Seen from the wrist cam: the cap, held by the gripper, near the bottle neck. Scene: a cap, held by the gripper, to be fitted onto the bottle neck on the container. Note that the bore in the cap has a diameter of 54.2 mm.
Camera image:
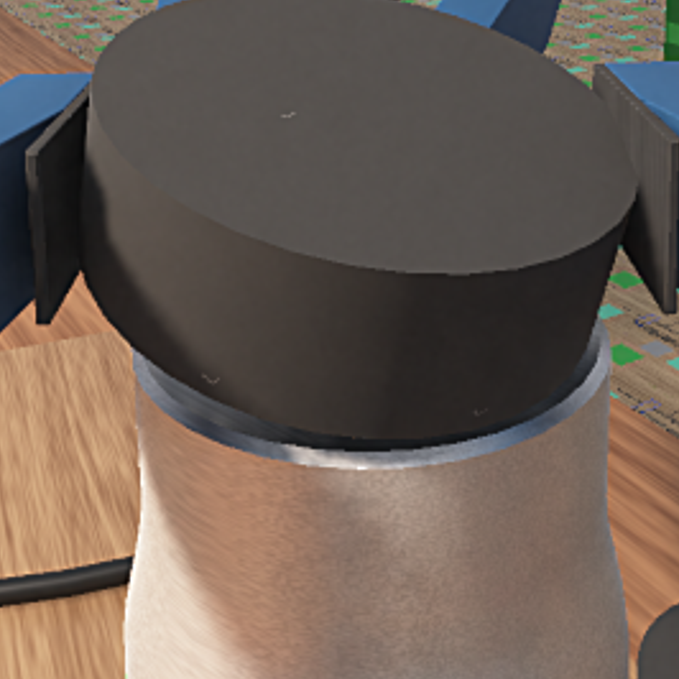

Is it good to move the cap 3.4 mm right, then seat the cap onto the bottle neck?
Not yet. Swing the cap's back end 11° left and 12° farther from the camera, pivoting on its lower end. Then make that move, and guide it straight on.
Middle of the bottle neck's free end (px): (369, 321)
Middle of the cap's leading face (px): (338, 249)
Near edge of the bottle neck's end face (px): (375, 451)
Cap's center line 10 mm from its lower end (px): (353, 174)
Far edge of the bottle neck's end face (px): (365, 231)
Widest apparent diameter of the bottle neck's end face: 458 px
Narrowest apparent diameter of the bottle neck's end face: 219 px
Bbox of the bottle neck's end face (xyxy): [141, 231, 599, 451]
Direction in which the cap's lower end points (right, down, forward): [-0.16, 0.89, 0.42]
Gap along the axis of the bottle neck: 8.9 mm
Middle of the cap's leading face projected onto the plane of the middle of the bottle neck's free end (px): (340, 323)
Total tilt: 16°
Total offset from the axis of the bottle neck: 3.4 mm
